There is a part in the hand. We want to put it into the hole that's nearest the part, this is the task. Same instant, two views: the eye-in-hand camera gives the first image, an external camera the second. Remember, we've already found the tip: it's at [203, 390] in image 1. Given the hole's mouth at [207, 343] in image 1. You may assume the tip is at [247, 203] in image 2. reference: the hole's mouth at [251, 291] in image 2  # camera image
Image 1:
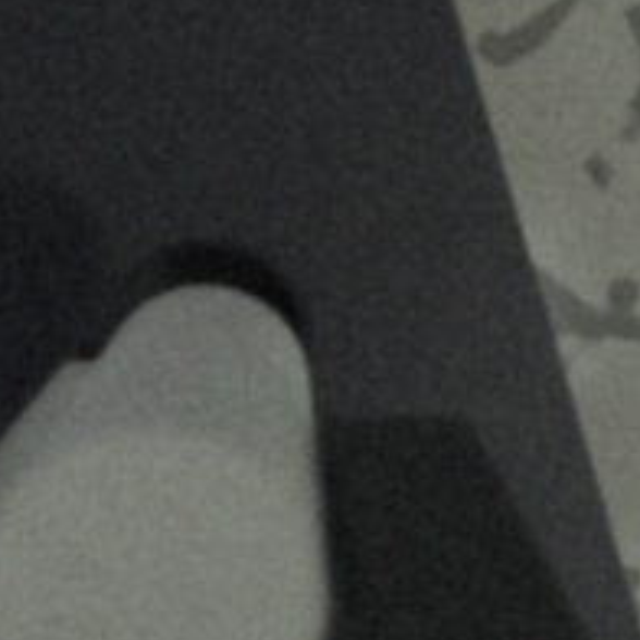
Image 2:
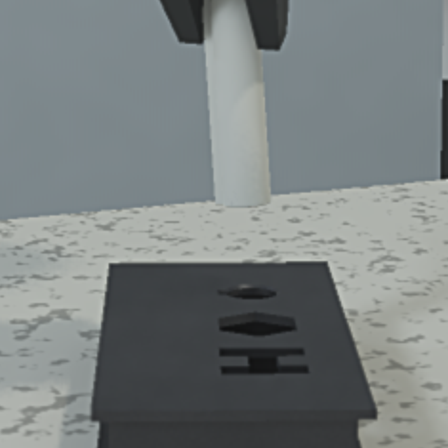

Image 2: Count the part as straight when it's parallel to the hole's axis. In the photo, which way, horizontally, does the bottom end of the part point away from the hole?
Right

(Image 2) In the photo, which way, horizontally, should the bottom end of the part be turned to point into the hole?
Left

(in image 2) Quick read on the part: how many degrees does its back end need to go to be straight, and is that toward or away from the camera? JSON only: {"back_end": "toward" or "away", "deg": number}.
{"back_end": "toward", "deg": 4}

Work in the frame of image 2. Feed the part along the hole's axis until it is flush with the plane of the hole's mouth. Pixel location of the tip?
[247, 291]

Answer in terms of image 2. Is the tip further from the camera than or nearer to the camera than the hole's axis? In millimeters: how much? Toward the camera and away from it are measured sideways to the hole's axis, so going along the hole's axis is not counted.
0.8 mm further

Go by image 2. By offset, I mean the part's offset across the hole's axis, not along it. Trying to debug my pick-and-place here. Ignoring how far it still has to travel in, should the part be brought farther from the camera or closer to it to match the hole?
Closer

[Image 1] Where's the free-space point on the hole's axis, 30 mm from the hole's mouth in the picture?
[236, 425]

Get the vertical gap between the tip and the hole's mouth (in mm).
21.4

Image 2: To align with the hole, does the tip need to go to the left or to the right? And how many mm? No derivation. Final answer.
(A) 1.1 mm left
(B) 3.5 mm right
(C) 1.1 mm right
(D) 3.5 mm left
C

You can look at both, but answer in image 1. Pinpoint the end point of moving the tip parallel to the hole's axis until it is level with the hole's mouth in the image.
[187, 337]

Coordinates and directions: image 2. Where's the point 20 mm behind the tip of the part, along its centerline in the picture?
[242, 120]

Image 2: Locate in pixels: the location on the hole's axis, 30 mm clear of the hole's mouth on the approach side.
[252, 169]

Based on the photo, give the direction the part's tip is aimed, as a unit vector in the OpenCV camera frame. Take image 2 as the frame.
[0.07, 0.99, 0.09]

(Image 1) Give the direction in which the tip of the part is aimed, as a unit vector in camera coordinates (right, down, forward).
[0.12, -0.19, 0.97]

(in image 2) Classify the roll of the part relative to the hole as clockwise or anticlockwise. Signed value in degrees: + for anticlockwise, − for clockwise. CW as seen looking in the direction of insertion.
-19

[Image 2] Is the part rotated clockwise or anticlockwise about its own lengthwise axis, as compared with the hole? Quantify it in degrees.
19° clockwise

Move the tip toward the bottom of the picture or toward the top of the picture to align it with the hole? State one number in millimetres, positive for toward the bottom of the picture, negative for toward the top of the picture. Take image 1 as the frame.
0.4
